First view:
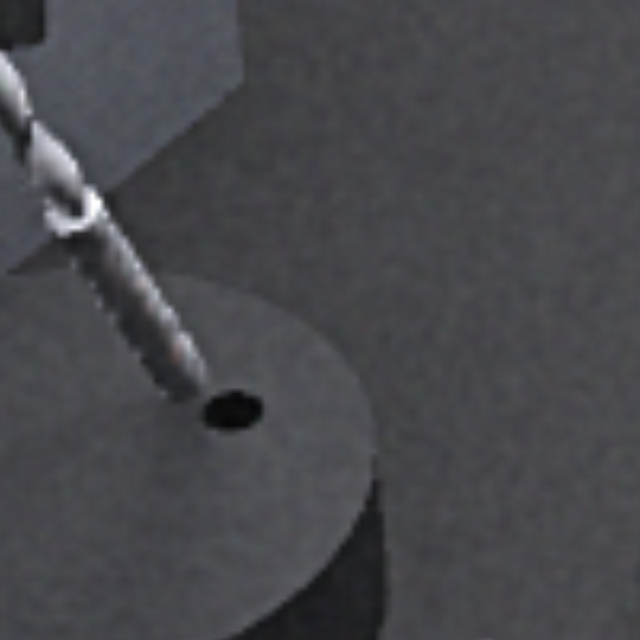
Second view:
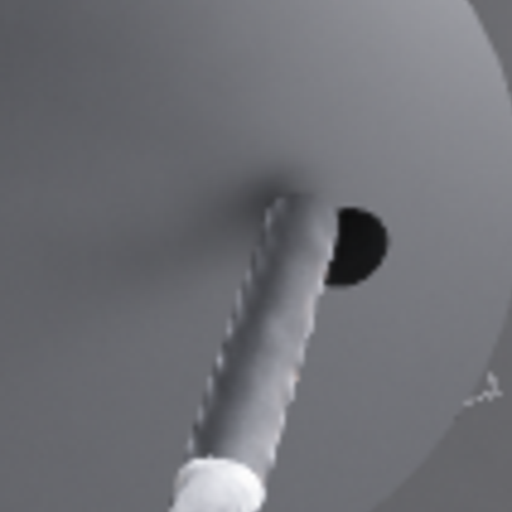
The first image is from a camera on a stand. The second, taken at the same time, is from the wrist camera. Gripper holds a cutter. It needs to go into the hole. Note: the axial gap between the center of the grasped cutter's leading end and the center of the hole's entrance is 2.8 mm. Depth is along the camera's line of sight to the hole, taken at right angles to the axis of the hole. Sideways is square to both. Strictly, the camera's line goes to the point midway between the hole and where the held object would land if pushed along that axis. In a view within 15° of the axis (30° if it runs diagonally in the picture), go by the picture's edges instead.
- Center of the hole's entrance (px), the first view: (232, 411)
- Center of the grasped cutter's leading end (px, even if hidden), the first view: (186, 384)
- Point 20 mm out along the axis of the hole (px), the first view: (217, 291)
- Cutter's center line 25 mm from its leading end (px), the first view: (116, 276)
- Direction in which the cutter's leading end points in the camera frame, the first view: [0.31, 0.52, 0.80]
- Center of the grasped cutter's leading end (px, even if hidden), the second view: (303, 219)
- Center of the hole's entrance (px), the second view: (344, 248)
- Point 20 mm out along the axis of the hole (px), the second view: (388, 336)
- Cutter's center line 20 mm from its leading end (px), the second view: (264, 343)
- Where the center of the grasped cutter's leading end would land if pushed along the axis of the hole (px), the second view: (298, 209)
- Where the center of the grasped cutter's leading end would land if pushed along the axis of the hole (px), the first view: (189, 400)
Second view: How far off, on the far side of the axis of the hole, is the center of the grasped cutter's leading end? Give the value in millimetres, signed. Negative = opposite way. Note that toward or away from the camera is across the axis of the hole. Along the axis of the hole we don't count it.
-6.1
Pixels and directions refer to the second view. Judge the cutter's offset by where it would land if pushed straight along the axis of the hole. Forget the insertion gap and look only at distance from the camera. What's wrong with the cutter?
Too close to the camera.
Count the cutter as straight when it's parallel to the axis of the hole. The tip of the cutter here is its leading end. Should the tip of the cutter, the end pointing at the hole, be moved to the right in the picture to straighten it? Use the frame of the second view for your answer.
No
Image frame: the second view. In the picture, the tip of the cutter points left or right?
right
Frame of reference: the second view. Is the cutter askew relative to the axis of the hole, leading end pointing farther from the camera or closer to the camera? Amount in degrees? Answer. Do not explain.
1.7° closer
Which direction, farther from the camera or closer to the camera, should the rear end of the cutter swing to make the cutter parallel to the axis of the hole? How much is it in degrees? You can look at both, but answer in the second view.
1.7° closer
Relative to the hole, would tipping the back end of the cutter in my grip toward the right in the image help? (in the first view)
Yes
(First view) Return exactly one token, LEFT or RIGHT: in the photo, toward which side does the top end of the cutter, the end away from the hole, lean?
LEFT
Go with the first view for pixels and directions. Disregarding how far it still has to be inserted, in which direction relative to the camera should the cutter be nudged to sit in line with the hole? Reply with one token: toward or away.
toward
